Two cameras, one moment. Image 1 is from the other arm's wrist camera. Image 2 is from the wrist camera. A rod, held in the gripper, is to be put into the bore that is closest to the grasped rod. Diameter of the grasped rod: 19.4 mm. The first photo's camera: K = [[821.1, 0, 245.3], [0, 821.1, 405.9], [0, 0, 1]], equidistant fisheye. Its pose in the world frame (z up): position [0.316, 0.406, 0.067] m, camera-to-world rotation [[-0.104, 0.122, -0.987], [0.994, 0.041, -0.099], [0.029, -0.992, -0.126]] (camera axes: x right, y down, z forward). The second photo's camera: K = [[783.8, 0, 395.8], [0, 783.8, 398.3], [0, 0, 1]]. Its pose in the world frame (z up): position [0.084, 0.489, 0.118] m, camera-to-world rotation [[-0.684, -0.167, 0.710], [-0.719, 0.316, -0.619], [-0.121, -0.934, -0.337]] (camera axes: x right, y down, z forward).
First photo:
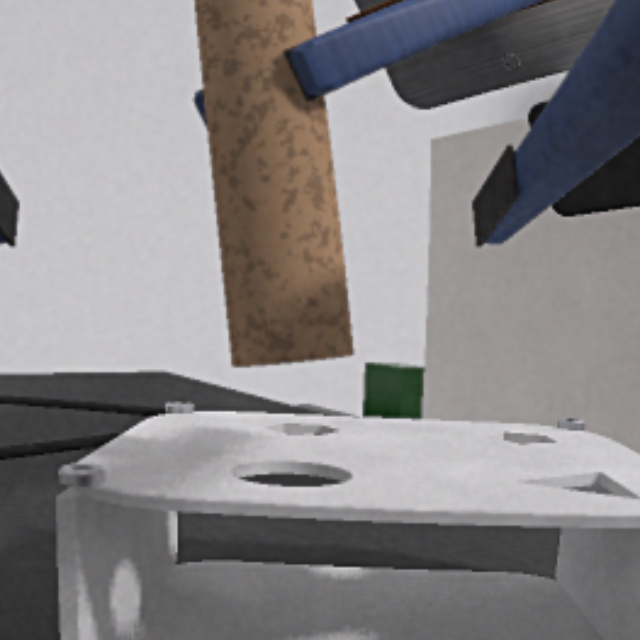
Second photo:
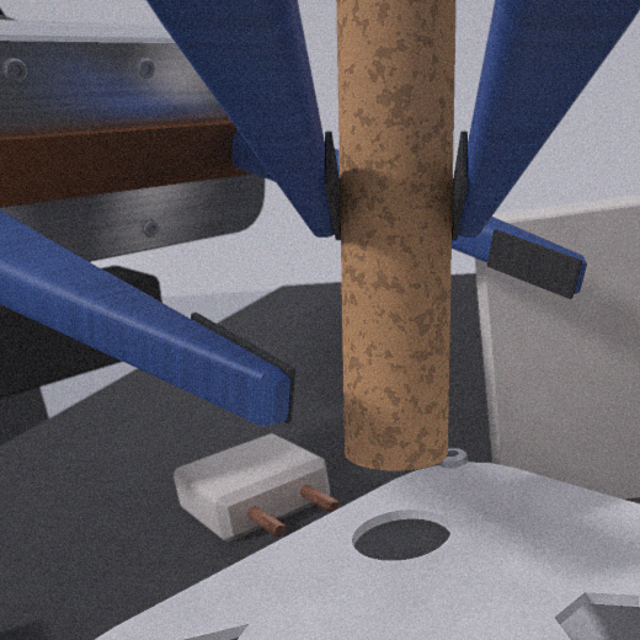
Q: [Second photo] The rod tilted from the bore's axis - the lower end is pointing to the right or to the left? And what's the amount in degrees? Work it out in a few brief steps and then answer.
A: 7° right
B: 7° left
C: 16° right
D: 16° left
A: Lower end at (396, 452)
50 mm back along its center line: (396, 177)
If it were straight, that would be at (360, 180)
The difference has a component of 36.7 px to the right
At about 5.9 px/mm, that's 36.7 / 5.9 = 6.2 mm
Its top leans asin(6.2 / 50) = 7° that way, so its lower end points to the left
So: B
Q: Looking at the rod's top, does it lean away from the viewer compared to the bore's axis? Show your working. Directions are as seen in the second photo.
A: If it were straight, the rod would be seen about 66° from end-on
It's seen about 70° from end-on
Its top leans 70 - 66 = 4° away from the viewer, so its lower end points toward the viewer
So: yes
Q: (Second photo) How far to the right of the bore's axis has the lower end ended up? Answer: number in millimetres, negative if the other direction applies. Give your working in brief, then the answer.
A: Lower end at (396, 452), bore at (401, 533)
Gap along the axis ≈ 17.8 mm
Pushed straight in, it lands at (407, 534)
Its miss has a component of 5.7 px to the right
Scale that way ≈ 5.08 px/mm
Offset = 5.7 / 5.08 = 1.1 mm
So: 1.1
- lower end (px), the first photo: (293, 361)
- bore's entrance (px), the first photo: (291, 473)
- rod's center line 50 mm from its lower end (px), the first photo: (259, 57)
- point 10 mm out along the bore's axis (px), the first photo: (293, 410)
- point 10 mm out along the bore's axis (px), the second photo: (395, 488)
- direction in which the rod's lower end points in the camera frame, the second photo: [0.00, 0.96, 0.27]
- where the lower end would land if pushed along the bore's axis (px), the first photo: (289, 471)
